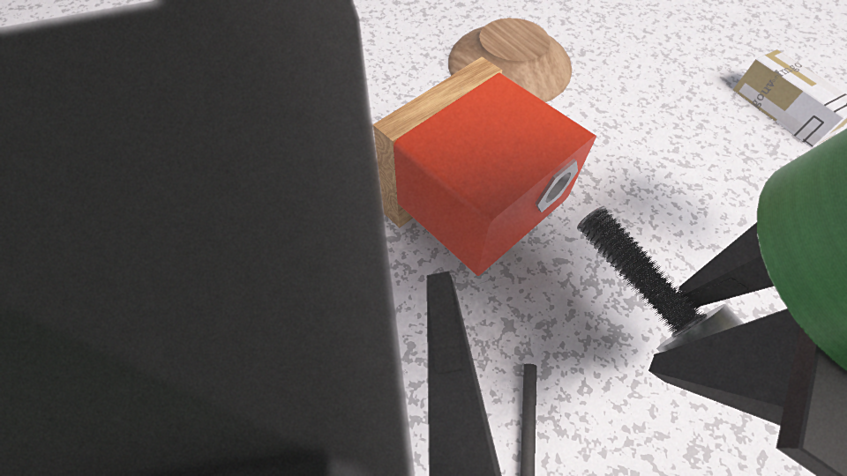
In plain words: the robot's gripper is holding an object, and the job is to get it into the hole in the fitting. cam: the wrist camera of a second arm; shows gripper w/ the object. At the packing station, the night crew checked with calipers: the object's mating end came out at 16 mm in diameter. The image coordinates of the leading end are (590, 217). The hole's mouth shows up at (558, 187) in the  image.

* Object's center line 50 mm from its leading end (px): (674, 309)
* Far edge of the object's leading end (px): (593, 219)
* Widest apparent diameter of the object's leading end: 34 px
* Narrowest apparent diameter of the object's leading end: 7 px
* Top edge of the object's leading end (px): (604, 206)
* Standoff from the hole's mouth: 19 mm
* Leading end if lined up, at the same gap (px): (593, 213)
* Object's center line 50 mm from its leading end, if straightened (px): (693, 293)
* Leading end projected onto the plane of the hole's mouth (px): (555, 191)
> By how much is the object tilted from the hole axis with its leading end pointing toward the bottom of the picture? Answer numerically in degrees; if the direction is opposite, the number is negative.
-10.8
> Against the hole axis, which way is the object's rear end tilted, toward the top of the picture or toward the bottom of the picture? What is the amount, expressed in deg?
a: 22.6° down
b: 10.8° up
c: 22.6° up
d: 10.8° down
d
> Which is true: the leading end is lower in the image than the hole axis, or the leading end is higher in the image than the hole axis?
Lower
